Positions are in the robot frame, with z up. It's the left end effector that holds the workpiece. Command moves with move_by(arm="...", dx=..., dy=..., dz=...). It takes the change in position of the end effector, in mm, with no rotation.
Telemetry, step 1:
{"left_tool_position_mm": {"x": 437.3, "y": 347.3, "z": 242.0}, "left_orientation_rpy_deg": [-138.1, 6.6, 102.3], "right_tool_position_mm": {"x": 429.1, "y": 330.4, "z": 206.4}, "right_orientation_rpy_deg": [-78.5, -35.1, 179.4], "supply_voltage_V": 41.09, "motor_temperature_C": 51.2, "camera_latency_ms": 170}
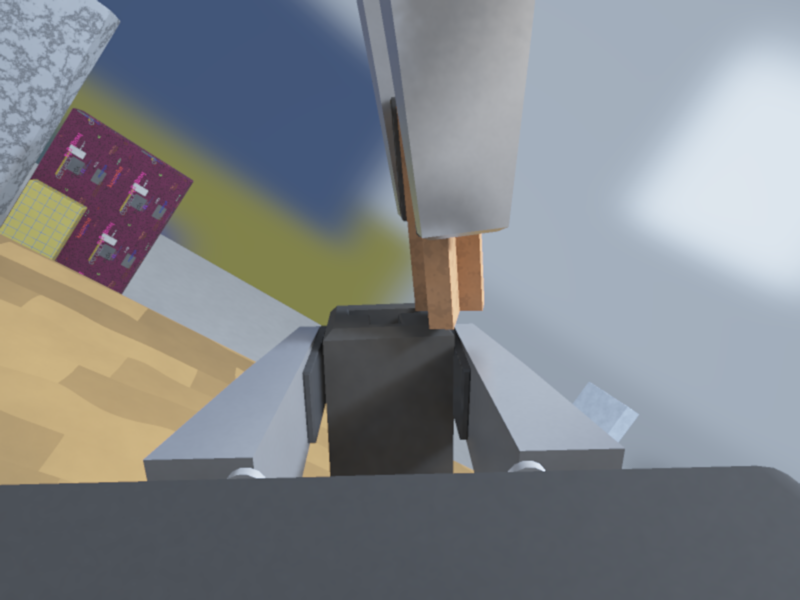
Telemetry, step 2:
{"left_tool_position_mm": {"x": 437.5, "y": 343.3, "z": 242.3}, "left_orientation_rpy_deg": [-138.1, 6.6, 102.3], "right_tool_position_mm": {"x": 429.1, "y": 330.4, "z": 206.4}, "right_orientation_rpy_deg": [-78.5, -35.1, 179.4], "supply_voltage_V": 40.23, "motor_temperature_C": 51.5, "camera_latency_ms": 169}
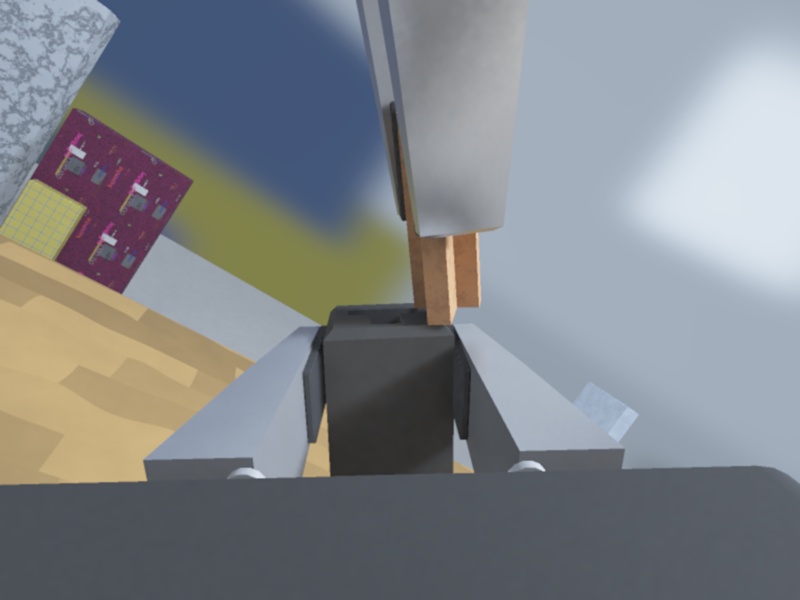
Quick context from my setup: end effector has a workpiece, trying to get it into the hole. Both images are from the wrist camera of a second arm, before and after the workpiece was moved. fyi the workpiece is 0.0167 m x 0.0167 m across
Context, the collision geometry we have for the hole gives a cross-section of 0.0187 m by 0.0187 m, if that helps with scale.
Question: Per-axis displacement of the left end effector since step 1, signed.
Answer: {"x": 0.2, "y": -4.0, "z": 0.3}
